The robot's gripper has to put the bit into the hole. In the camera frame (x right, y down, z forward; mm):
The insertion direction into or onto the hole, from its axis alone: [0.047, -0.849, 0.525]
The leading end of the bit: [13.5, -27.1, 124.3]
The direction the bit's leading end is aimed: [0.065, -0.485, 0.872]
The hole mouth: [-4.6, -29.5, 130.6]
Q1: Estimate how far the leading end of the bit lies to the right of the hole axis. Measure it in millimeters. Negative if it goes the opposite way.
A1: 18.3
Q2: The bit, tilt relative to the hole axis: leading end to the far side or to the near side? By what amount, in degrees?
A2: Far side, 29°
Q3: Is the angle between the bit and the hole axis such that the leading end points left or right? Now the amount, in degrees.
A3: Right, 1°
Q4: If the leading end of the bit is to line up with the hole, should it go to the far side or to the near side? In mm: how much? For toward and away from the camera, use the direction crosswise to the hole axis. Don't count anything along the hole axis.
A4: Far side, 4.0 mm
